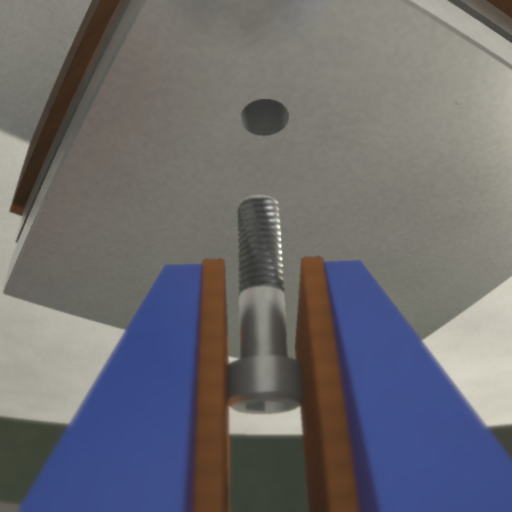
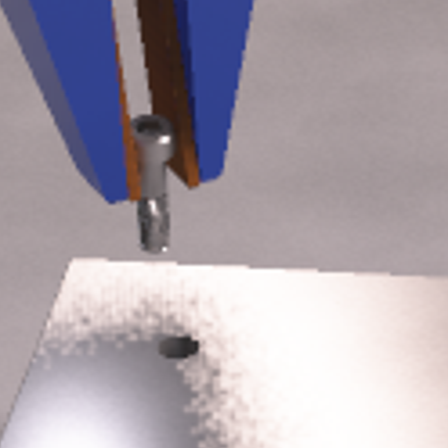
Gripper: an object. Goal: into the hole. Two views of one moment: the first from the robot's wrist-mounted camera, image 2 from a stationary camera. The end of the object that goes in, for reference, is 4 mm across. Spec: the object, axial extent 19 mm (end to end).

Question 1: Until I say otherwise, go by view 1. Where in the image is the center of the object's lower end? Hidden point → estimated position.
x=258, y=205
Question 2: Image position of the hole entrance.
x=264, y=117
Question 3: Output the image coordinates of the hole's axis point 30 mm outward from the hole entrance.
x=281, y=362
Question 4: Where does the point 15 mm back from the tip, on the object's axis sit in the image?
x=264, y=360
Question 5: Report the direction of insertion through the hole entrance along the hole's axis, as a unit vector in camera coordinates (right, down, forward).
[-0.03, -0.71, 0.70]
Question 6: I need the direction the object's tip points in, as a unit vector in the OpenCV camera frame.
[-0.02, -0.81, 0.59]
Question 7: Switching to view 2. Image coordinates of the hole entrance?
x=178, y=347
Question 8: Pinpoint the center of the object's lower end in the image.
x=154, y=244
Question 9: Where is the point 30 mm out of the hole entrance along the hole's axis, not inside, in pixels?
x=160, y=146
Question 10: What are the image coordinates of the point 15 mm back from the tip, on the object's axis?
x=150, y=152
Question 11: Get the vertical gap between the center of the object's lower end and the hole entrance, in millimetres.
14.8 mm
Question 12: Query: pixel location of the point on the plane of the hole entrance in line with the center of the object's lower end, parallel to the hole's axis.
x=163, y=342
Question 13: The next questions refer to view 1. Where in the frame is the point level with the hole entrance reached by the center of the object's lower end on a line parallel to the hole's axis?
x=253, y=104
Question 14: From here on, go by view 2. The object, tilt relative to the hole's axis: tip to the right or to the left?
Left
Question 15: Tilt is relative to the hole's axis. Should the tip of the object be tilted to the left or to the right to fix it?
The tip should be tilted to the right.
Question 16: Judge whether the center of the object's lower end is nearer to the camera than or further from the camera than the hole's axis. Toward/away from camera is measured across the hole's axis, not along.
Further
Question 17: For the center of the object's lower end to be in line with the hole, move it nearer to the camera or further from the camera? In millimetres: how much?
Nearer, 1.5 mm
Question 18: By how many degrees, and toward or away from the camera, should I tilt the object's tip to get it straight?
8 degrees, toward the camera.
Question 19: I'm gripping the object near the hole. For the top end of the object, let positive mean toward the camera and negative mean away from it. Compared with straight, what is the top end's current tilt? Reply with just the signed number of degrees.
8
